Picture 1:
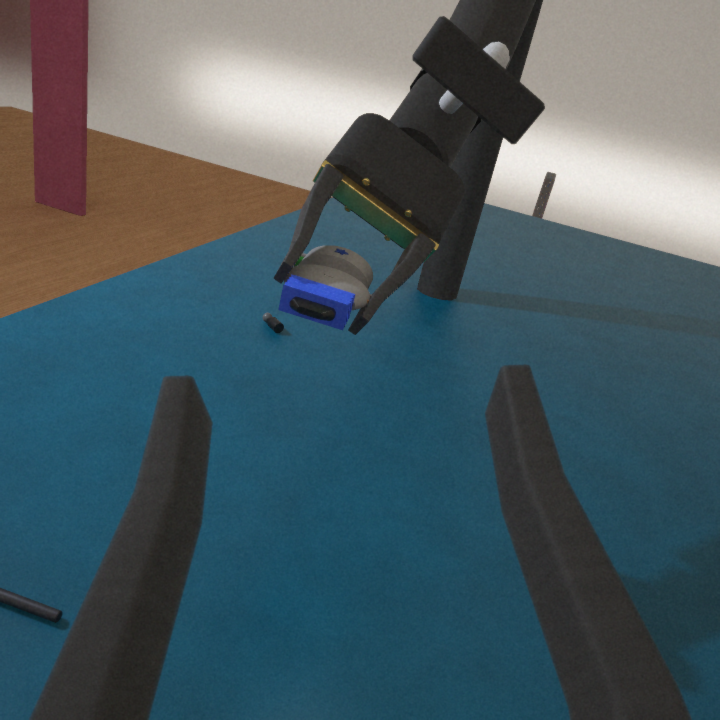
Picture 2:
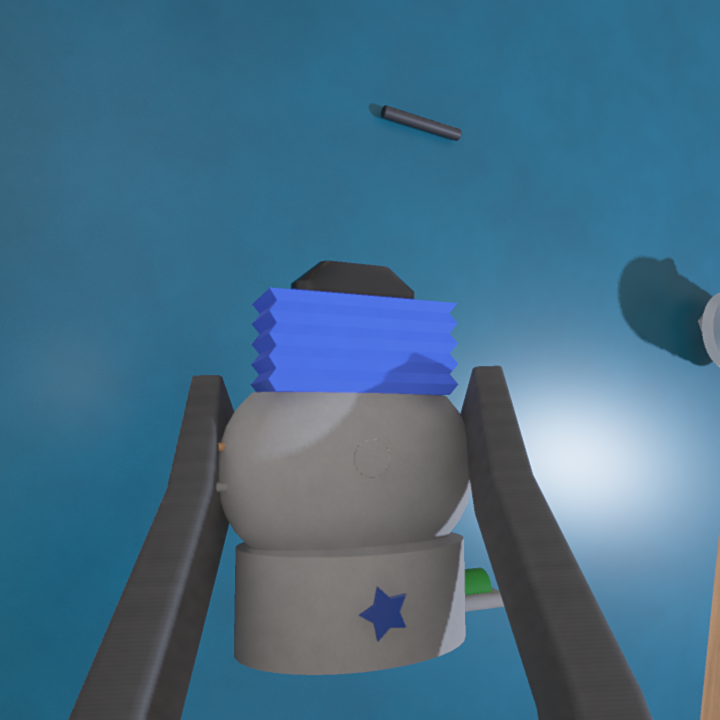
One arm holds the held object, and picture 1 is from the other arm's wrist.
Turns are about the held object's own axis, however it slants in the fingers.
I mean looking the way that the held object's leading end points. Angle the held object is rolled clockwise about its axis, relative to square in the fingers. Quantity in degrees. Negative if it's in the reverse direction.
20

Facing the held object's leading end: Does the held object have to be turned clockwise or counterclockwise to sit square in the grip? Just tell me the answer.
Clockwise

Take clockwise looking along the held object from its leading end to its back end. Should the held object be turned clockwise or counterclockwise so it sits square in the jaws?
Clockwise

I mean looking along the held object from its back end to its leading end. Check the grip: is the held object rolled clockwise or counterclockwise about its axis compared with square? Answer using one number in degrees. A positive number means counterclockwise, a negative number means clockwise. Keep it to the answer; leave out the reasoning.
-20
